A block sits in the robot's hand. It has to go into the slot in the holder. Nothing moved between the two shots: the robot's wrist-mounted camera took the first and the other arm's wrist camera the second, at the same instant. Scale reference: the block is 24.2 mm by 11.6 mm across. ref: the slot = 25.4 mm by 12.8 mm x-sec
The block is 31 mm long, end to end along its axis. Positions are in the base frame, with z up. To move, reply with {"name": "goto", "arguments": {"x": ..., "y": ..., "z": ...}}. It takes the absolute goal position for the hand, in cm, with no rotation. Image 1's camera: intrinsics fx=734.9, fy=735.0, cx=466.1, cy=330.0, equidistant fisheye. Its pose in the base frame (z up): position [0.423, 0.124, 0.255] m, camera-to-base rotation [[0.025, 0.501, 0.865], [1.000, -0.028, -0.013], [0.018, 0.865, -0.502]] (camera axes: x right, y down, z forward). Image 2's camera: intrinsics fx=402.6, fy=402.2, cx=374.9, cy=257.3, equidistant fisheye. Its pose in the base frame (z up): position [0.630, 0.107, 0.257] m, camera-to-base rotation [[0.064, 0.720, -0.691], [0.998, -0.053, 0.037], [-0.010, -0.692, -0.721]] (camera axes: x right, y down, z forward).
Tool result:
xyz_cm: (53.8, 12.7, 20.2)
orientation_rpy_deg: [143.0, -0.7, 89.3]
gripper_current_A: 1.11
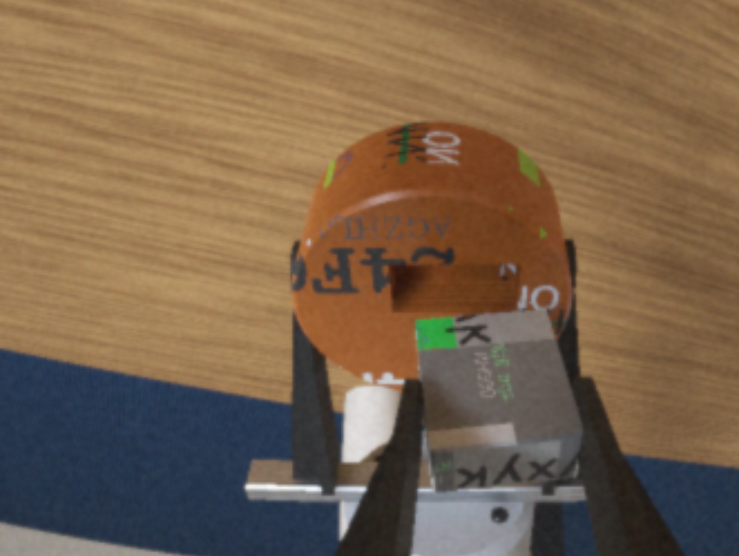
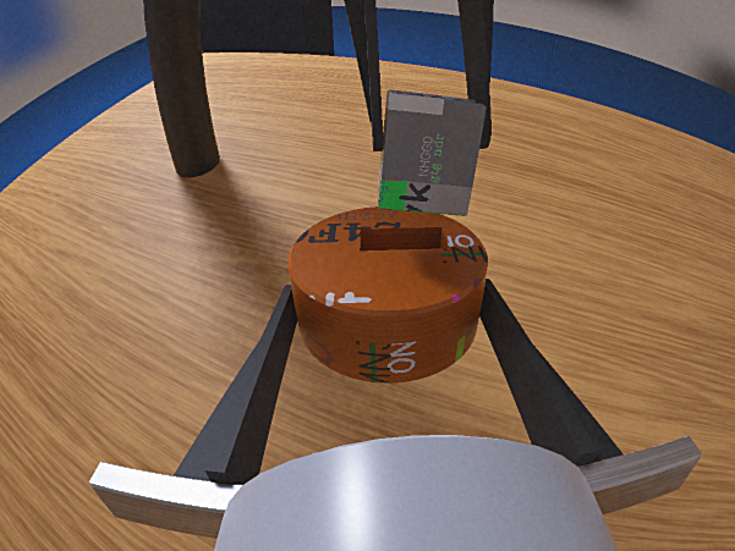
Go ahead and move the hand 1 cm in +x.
{"name": "goto", "arguments": {"x": 54.8, "y": 12.7, "z": 20.2}}
